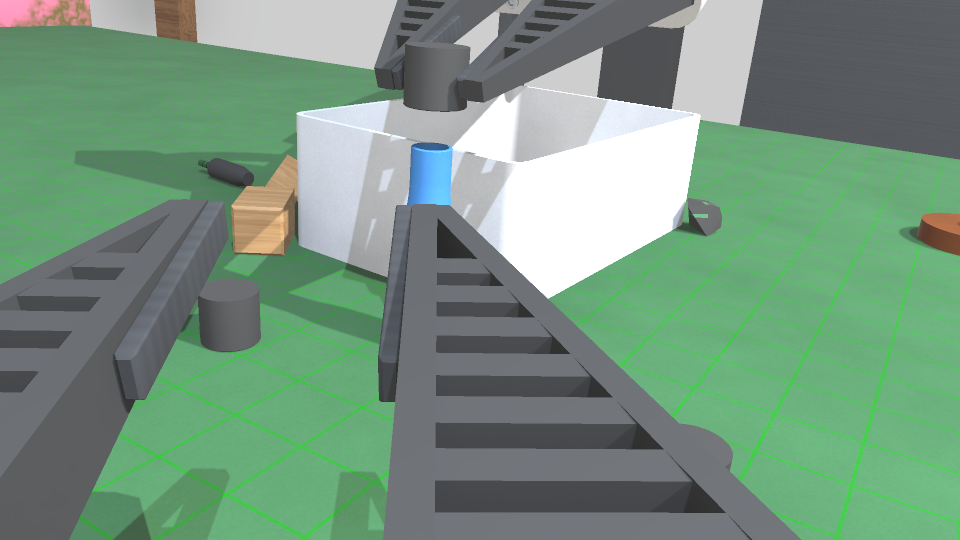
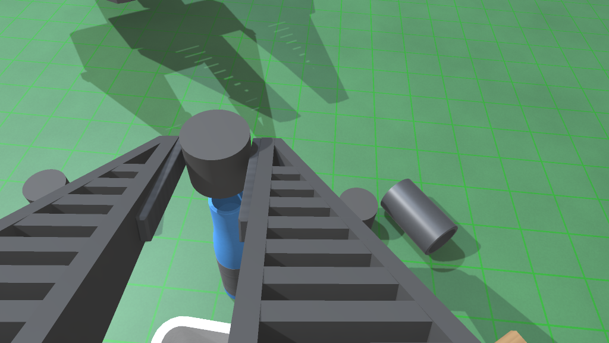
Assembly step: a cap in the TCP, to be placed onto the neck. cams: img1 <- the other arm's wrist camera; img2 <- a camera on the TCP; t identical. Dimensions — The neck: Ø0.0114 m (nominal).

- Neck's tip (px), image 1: [431, 146]
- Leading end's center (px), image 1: [435, 106]
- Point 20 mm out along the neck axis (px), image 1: [435, 71]
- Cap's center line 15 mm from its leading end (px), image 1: [437, 48]
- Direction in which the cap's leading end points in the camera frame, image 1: [-0.06, 0.93, 0.35]
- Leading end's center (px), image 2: [221, 173]
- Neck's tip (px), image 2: [227, 198]
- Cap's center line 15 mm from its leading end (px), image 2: [215, 135]
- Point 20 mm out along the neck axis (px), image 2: [219, 152]
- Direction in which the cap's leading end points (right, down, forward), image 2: [-0.05, 0.62, 0.78]
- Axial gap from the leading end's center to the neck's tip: 11.0 mm
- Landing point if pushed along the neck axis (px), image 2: [226, 197]
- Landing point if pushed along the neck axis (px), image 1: [433, 147]
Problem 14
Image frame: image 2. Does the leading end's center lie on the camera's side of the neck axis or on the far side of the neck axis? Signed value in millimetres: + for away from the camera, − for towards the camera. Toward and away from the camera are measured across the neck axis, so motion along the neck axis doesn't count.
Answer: 0.4
